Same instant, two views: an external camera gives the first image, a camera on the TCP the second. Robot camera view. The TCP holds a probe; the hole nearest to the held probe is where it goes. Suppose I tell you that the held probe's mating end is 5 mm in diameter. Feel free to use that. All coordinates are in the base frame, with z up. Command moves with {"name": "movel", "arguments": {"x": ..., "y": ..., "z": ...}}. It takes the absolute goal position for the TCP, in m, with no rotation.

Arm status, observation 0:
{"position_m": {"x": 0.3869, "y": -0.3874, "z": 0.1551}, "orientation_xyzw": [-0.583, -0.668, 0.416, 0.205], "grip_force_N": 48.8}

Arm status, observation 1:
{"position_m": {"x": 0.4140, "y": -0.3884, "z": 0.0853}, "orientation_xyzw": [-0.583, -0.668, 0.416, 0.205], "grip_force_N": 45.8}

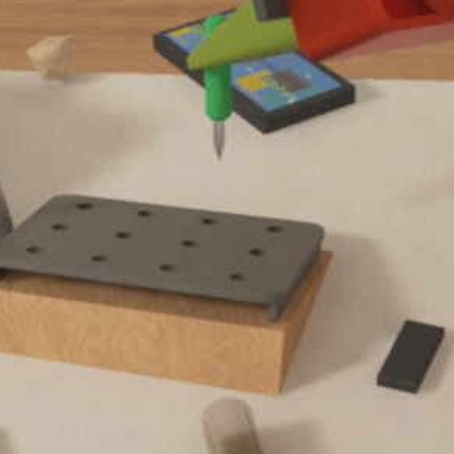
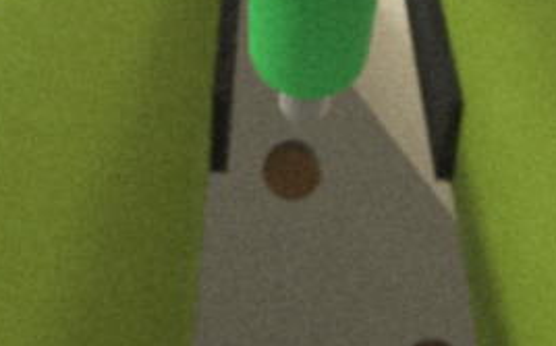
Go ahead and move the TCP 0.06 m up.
{"name": "movel", "arguments": {"x": 0.4140, "y": -0.3884, "z": 0.1453}}
